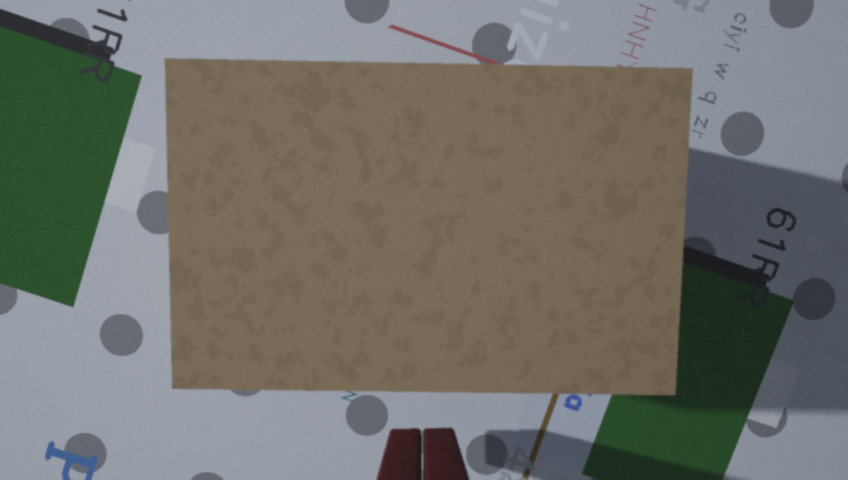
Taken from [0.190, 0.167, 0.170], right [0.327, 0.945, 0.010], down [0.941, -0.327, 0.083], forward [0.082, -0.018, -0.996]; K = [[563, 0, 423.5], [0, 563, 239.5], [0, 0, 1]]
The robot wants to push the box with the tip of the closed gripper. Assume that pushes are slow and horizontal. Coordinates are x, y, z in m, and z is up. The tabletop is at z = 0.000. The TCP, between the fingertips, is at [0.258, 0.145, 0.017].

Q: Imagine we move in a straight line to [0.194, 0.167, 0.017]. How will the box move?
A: It slides along with almost no turn.

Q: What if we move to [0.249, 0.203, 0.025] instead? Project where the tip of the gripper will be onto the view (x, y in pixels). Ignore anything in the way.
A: [619, 360]

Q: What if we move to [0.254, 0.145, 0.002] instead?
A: [417, 413]
